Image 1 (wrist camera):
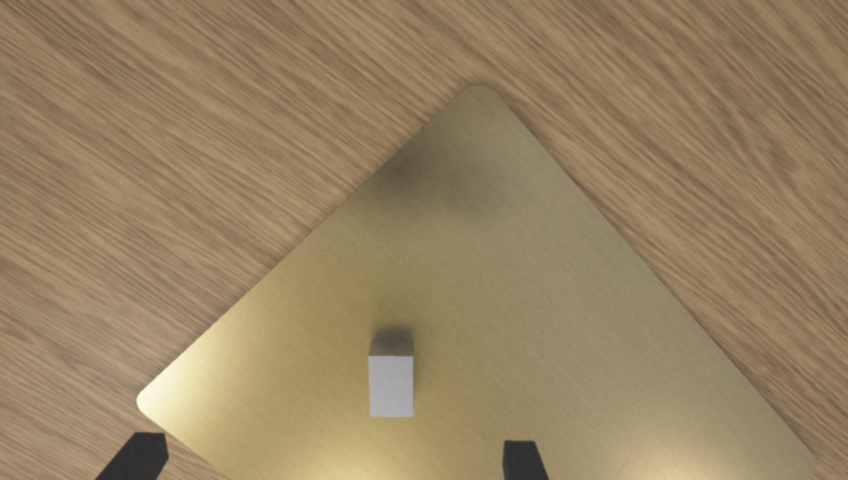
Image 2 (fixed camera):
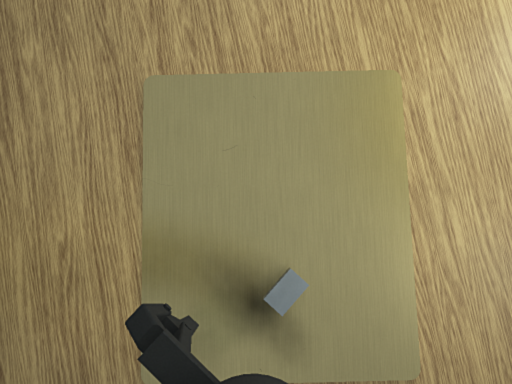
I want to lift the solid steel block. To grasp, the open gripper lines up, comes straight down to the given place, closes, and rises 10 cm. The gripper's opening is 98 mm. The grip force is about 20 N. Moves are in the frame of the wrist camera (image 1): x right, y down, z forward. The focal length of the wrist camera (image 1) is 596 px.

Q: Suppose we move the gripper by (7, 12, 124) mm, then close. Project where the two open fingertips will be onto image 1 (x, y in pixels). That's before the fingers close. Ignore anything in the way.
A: (288, 384) and (484, 388)

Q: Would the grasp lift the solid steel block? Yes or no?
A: Yes
